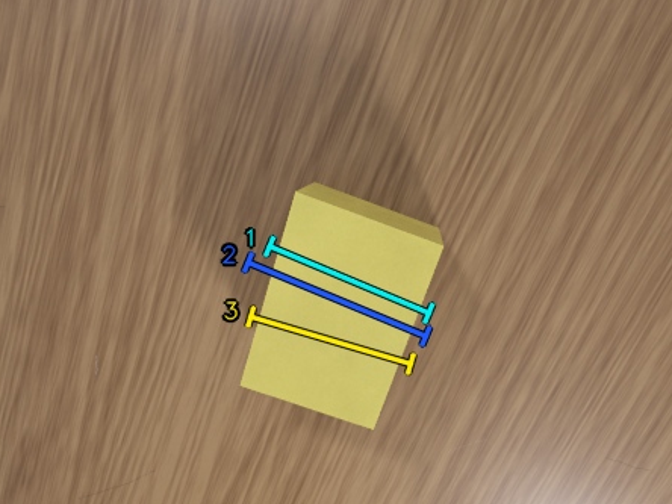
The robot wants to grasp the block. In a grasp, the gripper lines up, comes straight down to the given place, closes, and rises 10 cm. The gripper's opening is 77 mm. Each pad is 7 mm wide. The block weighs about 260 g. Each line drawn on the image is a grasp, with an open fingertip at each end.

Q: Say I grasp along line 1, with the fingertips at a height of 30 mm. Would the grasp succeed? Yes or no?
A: Yes
